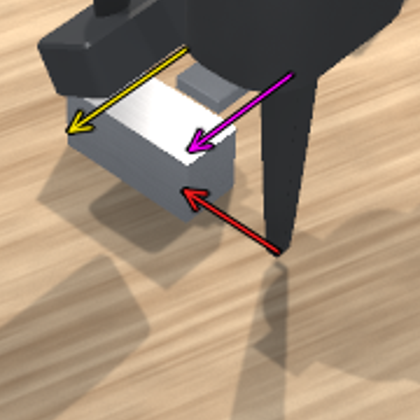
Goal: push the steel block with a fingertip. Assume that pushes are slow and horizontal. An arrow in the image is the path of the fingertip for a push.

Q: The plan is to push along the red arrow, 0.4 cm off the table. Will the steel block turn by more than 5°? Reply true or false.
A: false
